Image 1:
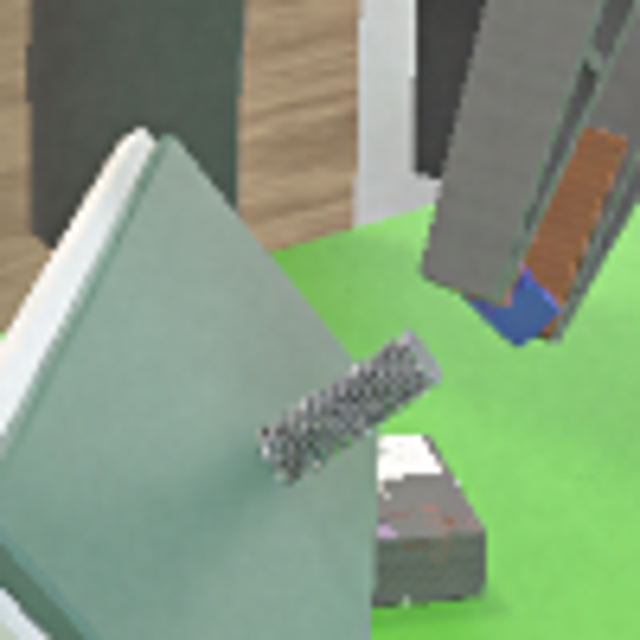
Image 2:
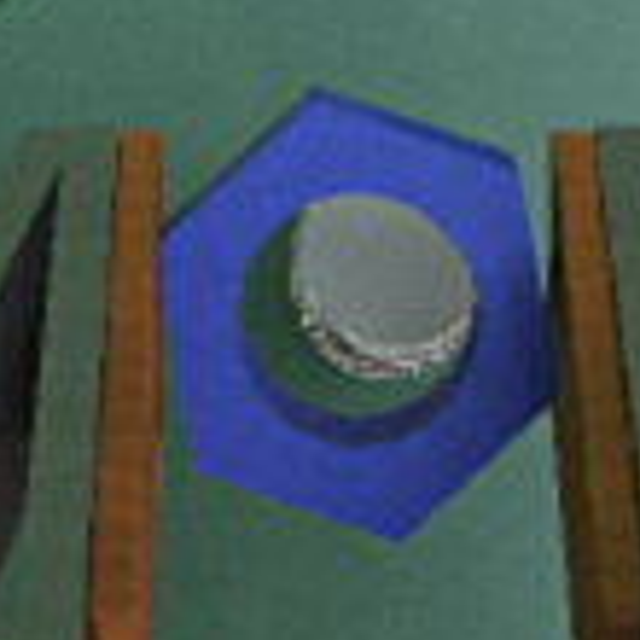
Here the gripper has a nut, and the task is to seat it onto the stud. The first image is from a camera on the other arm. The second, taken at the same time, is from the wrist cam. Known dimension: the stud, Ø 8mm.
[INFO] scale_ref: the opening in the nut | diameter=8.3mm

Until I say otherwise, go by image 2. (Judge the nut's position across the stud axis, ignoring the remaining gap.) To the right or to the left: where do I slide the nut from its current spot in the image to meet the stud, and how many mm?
To the right, 1.7 mm

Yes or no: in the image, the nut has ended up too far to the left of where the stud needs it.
Yes

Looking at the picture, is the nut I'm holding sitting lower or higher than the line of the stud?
lower

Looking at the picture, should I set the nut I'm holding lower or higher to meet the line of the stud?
higher

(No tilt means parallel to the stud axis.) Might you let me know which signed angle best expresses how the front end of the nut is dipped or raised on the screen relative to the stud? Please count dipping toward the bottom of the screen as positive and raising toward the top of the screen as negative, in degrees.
-10.5°

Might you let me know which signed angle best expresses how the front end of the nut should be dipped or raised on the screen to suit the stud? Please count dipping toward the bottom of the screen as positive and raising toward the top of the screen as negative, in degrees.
+10.5°

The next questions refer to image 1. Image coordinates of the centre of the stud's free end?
(424, 355)

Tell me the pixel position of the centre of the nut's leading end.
(477, 306)

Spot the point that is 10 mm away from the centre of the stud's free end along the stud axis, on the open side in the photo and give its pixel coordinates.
(493, 308)

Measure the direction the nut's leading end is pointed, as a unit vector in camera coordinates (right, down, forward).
[-0.71, 0.69, 0.10]

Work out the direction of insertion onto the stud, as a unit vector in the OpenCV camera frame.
[-0.81, 0.56, 0.19]

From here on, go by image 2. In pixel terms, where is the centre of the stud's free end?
(397, 246)

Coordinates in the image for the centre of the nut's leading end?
(356, 293)

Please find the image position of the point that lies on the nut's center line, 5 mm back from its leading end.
(357, 313)

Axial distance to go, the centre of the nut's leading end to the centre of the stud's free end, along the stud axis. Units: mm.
8.2 mm

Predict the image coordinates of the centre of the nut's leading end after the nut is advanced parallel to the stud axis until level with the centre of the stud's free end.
(353, 306)

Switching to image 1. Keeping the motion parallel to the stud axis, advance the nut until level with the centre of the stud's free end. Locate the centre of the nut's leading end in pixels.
(422, 344)

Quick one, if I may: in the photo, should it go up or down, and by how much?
Down, 1.3 mm

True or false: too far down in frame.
False
